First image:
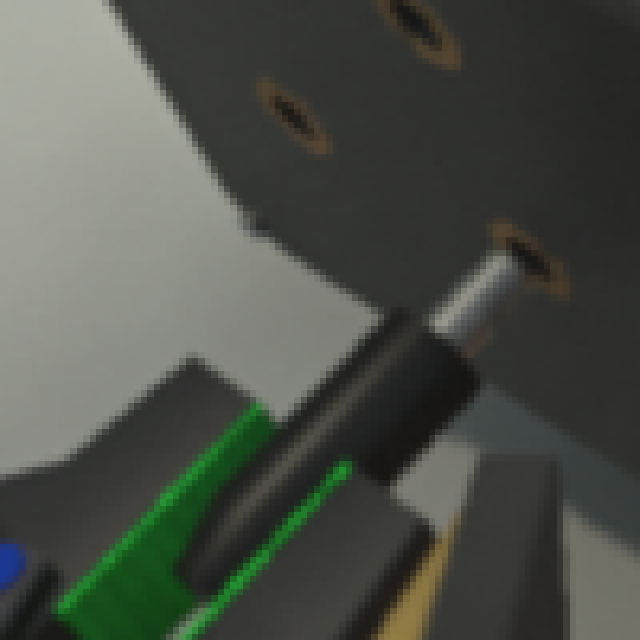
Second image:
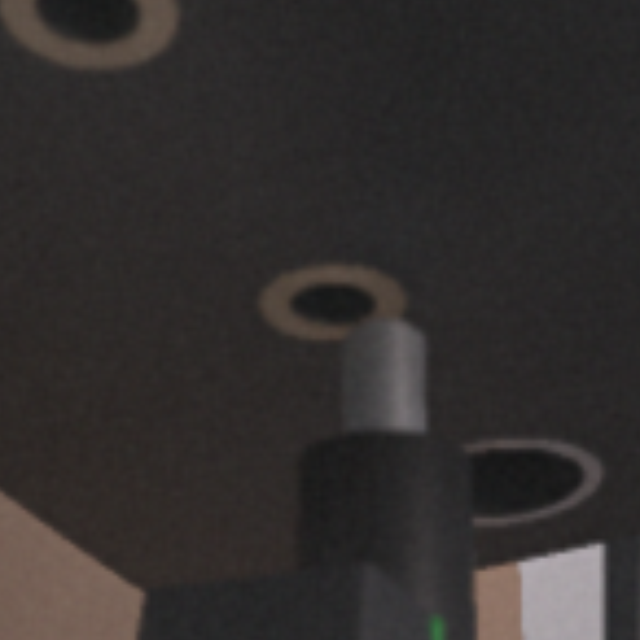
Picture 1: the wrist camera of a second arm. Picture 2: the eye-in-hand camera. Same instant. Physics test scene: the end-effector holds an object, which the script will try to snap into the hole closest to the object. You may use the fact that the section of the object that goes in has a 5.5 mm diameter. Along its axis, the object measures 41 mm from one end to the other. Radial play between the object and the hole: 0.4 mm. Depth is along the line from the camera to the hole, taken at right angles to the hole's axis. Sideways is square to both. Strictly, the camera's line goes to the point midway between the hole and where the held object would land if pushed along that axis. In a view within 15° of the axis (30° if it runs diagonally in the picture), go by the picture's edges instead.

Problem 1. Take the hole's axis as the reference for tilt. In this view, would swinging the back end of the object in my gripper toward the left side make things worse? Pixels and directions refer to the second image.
Yes
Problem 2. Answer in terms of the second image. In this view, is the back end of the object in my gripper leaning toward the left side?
Yes
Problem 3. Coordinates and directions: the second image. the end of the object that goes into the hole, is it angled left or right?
right
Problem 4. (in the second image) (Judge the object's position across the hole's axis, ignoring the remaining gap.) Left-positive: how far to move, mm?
3 mm
